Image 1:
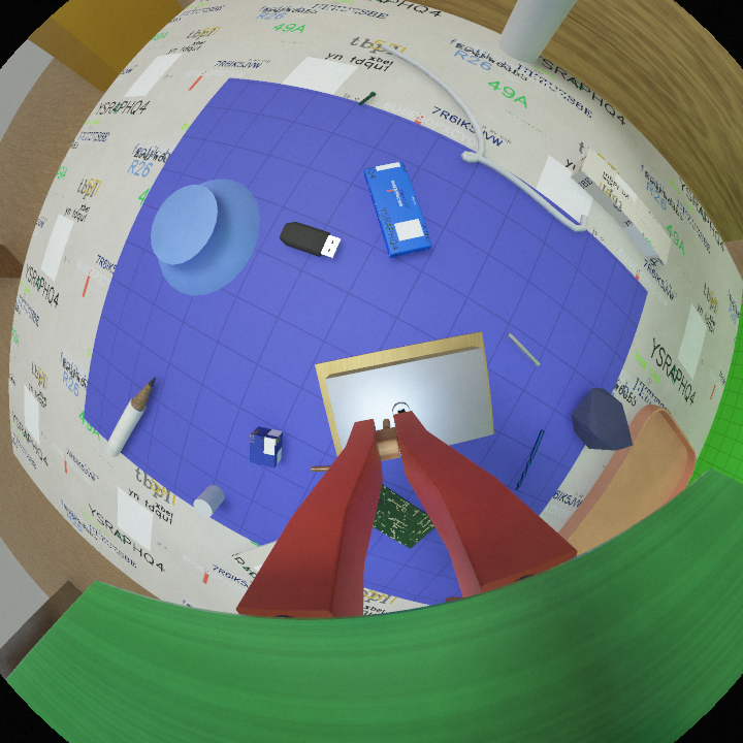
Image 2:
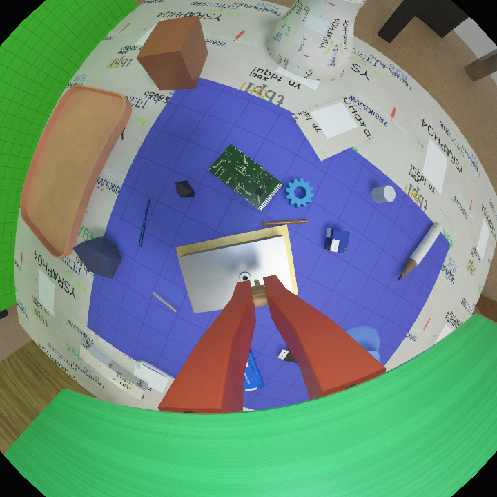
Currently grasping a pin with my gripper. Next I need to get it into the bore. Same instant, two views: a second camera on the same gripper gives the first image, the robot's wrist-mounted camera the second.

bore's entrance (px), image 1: [401, 411]
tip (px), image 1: [386, 421]
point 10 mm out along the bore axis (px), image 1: [403, 416]
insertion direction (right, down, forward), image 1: [0.01, -0.15, 0.99]
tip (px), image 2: [256, 281]
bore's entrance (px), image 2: [245, 278]
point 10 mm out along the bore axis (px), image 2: [244, 281]
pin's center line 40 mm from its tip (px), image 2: [260, 300]
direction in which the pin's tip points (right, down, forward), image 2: [-0.02, -0.15, 0.99]
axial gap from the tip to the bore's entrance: 15 mm
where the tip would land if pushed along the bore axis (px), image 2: [255, 276]
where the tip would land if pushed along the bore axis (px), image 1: [385, 414]

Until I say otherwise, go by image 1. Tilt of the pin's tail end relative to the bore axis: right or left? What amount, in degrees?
left, 1 deg

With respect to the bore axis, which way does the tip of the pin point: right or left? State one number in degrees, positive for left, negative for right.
-1

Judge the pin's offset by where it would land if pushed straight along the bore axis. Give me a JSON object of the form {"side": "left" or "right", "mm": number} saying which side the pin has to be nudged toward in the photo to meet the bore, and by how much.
{"side": "right", "mm": 10}

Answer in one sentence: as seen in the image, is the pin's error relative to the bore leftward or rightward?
Its error is leftward.
